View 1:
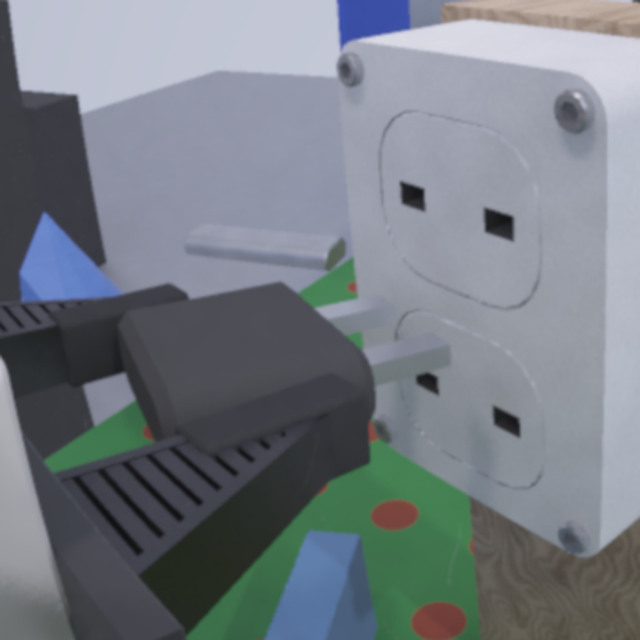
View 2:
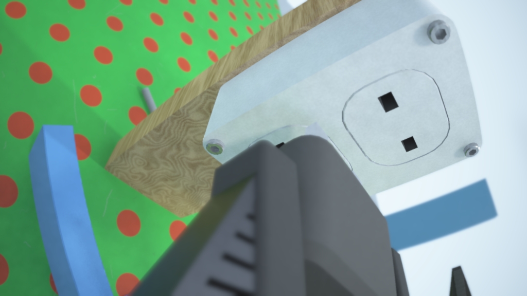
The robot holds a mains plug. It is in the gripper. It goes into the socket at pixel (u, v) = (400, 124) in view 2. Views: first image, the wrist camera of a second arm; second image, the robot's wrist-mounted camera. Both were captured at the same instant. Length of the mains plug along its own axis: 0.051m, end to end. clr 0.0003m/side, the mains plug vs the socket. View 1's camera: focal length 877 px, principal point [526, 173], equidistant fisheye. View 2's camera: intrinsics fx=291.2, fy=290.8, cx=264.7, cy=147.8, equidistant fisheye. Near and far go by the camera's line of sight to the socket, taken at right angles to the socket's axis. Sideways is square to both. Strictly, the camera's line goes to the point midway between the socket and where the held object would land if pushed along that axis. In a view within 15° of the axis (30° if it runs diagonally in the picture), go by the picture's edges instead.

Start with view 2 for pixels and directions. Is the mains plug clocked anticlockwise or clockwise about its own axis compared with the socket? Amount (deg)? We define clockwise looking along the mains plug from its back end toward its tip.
anticlockwise, 3°
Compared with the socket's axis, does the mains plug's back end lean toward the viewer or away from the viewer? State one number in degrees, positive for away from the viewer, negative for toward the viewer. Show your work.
If it were straight, the mains plug would be seen about 49° from end-on
It's seen about 36° from end-on
Its back end leans 49 - 36 = 13° toward the viewer, so its tip points away from the viewer
=> -13
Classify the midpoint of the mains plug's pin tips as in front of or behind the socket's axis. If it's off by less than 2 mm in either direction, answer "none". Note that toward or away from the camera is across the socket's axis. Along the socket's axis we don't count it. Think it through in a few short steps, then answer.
View 2: tip at [335, 156], socket at [400, 124]
View 1: tip at [414, 327], socket at [453, 209]
Let g be the gap along the axis, d the offset away from view 2's camera, and s the offset to the right in view 2
s ≈ -22.9 mm
In view 2 it looks 2.6 mm out along the axis: 0.72 g + 0.68 d + 0.11 s = 2.6
In view 1 it looks 14.3 mm out along the axis: 0.78 g - 0.47 d - 0.41 s = 14.3
Solving: g = 6.6 mm, d = 0.5 mm
=> none
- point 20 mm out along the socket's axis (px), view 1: [362, 243]
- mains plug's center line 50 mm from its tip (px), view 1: [147, 389]
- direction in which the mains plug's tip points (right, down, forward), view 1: [0.82, -0.14, 0.55]
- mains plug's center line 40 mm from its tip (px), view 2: [336, 261]
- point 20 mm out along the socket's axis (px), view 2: [415, 173]
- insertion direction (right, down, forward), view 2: [0.08, -0.73, 0.67]
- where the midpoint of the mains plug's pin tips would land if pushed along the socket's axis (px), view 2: [334, 141]
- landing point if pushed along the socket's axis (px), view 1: [441, 314]
